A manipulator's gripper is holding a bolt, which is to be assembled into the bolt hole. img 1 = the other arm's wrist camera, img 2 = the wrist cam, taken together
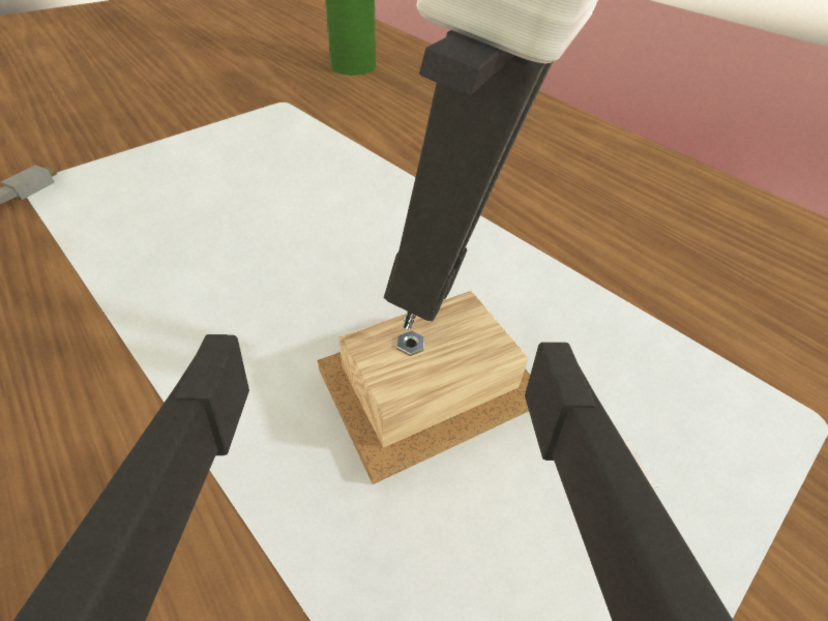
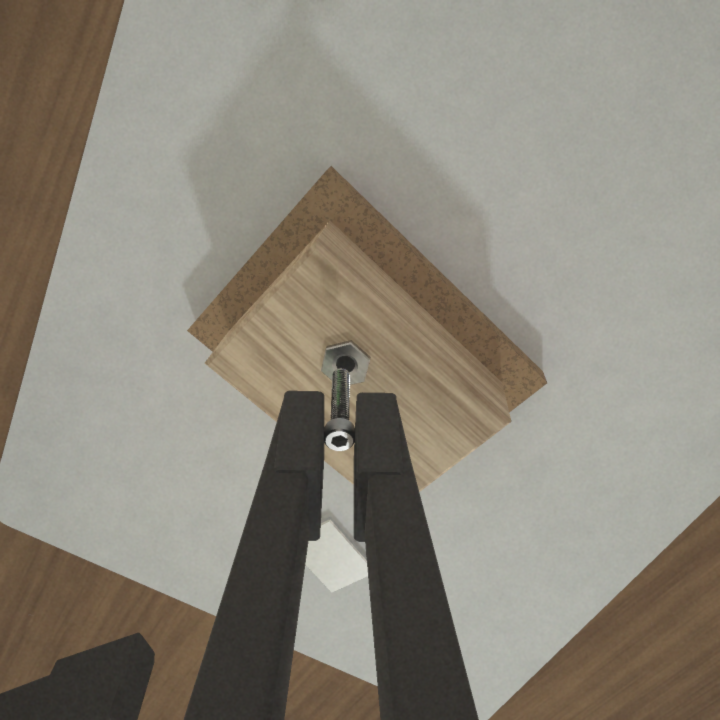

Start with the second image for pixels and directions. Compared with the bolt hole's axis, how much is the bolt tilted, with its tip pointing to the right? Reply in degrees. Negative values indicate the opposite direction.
-9

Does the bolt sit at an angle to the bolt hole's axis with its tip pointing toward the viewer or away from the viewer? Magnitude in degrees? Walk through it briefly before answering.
If it were straight, the bolt would be seen about 28° from end-on
It's seen about 38° from end-on
Its tail end leans 38 - 28 = 10° away from the viewer, so its tip points toward the viewer
Answer: 10° toward

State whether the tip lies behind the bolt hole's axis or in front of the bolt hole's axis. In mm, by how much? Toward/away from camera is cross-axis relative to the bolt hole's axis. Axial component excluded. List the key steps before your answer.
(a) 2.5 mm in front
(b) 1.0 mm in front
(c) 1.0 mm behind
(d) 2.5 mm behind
The second image: tip at x=341, y=374, bolt hole at x=345, y=366
The first image: tip at x=406, y=325, bolt hole at x=410, y=341
Let g be the gap along the axis, d the offset away from the second image's camera, and s the offset to the right in the second image
s ≈ -0.4 mm
In the second image it looks 2.7 mm out along the axis: 0.46 g + 0.89 d = 2.7
In the first image it looks 7.6 mm out along the axis: 0.64 g - 0.41 d + 0.64 s = 7.6
Solving: g = 10.7 mm, d = -2.5 mm
Answer: a
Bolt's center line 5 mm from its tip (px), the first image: x=409, y=319
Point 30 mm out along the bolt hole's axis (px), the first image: x=412, y=300
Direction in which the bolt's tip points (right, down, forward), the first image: [-0.24, 0.69, 0.68]
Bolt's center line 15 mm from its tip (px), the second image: x=340, y=410
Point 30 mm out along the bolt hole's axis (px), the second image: x=330, y=417
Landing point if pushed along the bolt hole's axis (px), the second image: x=345, y=358
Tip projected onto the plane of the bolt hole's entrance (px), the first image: x=406, y=339

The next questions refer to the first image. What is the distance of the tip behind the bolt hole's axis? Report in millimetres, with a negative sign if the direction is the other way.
1.0

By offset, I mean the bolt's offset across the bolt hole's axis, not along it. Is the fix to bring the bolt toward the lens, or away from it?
Toward the lens, 1.0 mm.
